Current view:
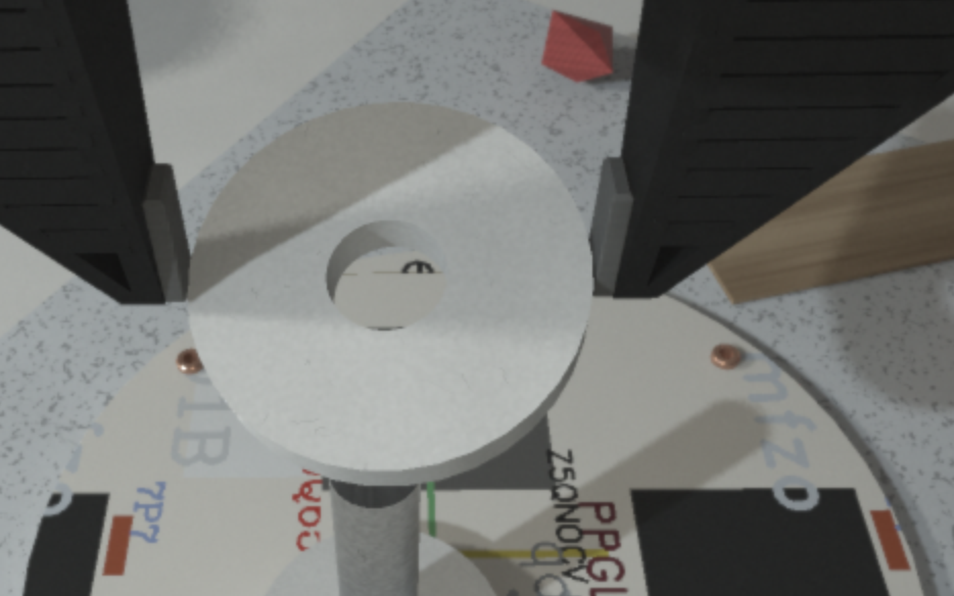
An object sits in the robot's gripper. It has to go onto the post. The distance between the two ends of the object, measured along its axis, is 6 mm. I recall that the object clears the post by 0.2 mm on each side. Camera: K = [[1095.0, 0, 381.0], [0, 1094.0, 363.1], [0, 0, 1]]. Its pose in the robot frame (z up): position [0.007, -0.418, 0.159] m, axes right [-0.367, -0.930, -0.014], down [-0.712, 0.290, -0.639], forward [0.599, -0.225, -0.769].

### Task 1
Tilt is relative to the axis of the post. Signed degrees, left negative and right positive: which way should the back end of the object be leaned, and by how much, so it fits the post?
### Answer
+5°

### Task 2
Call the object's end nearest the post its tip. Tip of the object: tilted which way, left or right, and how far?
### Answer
5° to the right

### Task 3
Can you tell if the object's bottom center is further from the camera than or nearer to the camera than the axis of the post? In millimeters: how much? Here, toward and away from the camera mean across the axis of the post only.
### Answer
0 mm

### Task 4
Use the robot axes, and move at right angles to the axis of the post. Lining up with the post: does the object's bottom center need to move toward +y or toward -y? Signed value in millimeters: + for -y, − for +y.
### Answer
-2

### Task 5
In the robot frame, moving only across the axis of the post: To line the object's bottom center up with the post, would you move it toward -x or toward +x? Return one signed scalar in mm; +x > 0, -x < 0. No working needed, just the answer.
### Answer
1

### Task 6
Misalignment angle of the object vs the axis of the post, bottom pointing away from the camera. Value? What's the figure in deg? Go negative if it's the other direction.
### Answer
18

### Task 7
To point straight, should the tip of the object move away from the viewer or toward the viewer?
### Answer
toward

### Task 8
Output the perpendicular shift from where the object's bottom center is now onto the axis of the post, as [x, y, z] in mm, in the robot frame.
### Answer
[1.0, 2.4, 0.0]

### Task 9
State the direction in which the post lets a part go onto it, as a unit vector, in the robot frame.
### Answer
[0.00, 0.00, -1.00]

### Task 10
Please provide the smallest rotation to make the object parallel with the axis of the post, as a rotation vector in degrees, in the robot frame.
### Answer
[11, 15, 0]
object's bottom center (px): (391, 299)
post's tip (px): (374, 468)
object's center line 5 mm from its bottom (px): (387, 279)
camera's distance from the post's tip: 15.0 cm
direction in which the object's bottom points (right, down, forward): [0.10, 0.36, 0.93]
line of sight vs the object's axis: 25°
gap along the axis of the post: 34 mm
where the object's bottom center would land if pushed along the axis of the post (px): (393, 468)
